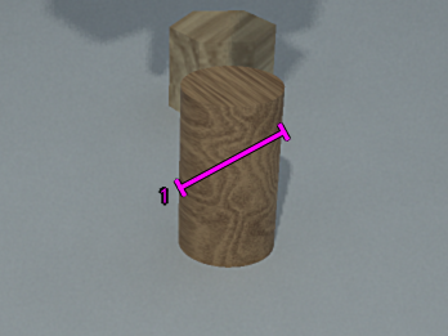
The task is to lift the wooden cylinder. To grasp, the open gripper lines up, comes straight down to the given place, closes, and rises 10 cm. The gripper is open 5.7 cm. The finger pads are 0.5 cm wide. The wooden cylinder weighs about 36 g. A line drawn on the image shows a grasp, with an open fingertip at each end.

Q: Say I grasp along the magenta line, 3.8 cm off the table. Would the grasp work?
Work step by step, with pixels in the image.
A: Open fingertips: (180, 187) and (283, 131)
Way in: clear.
The fingers overlap it by 2.4 cm from their tips.
Width at the pads: 3.3 cm
Once gripped, the pads press on it about 10° from head-on.
Weight: about 36 g
Center of mass: (229, 166), 0.6 cm horizontally from the middle of where it's gripped
The pads can hold that.
Answer: Yes.
